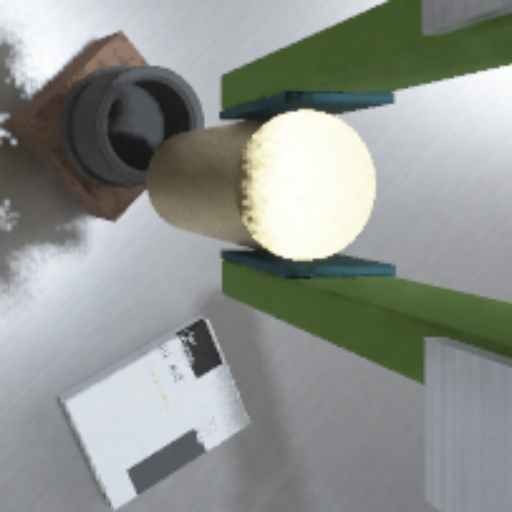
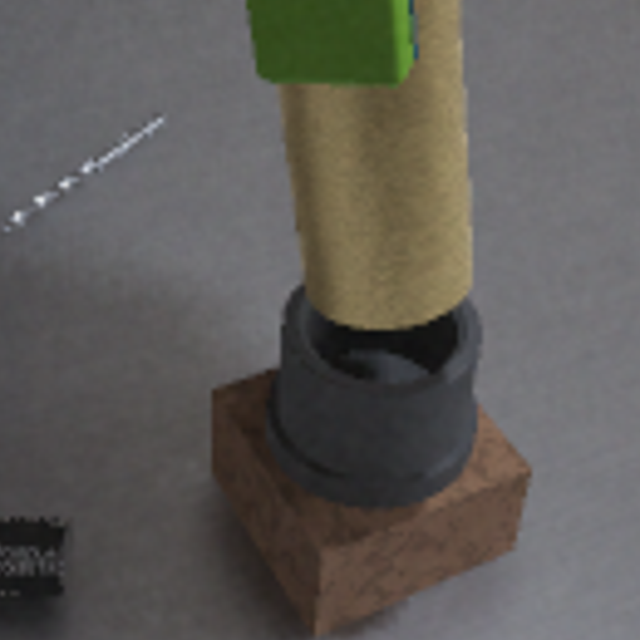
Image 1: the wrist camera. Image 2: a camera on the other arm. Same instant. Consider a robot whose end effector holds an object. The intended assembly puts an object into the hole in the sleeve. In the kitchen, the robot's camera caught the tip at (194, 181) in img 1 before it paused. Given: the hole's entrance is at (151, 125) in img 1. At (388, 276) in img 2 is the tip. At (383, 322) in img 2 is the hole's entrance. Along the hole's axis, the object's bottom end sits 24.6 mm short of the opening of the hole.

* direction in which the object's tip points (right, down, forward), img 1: [-0.16, -0.02, 0.99]
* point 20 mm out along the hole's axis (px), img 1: (180, 124)
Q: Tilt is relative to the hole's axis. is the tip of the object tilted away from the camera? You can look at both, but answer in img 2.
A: no
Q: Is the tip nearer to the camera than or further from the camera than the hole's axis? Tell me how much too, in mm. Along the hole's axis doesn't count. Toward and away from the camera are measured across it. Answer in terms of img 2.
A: 16 mm nearer
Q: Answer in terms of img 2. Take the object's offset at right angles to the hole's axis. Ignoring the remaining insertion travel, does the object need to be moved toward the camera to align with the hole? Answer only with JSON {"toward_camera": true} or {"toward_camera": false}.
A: {"toward_camera": false}
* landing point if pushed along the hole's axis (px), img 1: (158, 177)
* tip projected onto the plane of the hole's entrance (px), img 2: (376, 383)
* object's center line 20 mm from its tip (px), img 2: (378, 171)
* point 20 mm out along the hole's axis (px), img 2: (393, 237)
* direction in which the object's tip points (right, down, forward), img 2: [0.05, 0.81, 0.59]
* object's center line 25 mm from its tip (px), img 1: (224, 182)
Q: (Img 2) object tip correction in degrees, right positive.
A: -10
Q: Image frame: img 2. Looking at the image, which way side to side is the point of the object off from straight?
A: Right
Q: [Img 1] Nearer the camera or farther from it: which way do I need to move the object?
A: Nearer the camera.
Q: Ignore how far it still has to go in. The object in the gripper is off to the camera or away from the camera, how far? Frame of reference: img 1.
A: Away from the camera, 3 mm.
